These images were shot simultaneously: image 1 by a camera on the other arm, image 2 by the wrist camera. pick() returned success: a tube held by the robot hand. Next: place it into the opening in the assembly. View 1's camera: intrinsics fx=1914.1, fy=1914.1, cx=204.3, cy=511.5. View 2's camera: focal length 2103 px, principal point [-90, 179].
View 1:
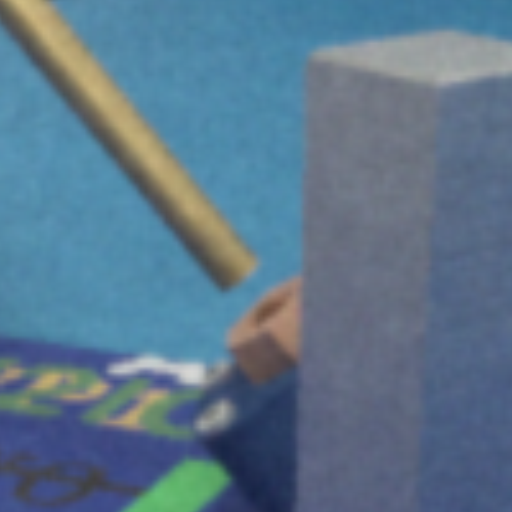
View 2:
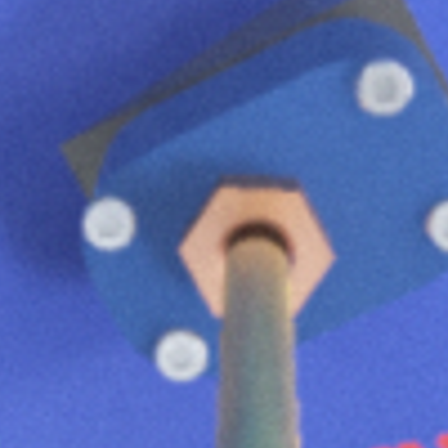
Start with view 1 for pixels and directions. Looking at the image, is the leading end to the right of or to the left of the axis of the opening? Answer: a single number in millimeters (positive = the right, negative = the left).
0.0

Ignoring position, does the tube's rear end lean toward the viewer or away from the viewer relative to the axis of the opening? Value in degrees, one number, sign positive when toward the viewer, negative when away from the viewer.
0
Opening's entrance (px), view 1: [267, 310]
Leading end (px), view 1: [239, 275]
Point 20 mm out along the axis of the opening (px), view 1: [183, 207]
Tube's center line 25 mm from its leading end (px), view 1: [133, 145]
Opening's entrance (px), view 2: [256, 254]
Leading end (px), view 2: [256, 270]
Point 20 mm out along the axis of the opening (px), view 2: [256, 304]
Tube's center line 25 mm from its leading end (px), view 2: [256, 338]
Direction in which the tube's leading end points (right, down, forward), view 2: [0.16, -0.24, 0.96]
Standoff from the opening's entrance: 6.8 mm
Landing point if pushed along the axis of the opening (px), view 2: [256, 254]
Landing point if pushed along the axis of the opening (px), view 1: [267, 310]
